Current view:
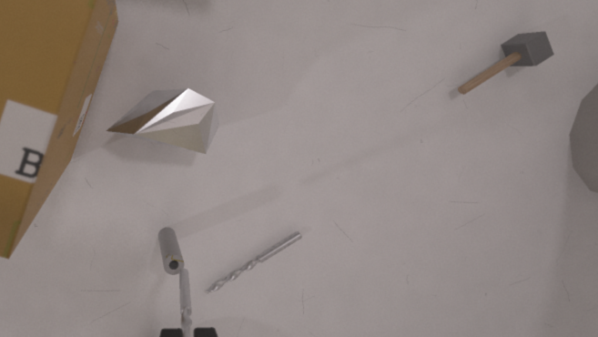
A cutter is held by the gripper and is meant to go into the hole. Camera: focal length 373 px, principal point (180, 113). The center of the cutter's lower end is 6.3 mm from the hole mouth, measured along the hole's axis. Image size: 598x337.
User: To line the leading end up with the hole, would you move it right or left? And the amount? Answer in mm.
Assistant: Left, 3.0 mm
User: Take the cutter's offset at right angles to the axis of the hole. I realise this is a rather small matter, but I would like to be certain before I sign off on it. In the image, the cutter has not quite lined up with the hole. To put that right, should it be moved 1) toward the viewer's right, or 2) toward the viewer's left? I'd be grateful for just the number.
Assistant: 2
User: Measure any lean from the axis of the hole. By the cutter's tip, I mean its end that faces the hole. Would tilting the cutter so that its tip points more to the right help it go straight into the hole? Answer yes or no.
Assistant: no
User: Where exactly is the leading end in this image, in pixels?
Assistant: (183, 272)
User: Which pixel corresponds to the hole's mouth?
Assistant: (173, 265)
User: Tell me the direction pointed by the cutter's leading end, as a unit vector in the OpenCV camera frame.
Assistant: [-0.02, -0.11, 0.99]
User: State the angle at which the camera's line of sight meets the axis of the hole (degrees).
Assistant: 29°
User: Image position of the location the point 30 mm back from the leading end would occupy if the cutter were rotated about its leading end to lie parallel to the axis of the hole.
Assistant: (198, 323)
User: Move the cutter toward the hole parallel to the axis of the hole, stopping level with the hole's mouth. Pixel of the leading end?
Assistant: (181, 264)
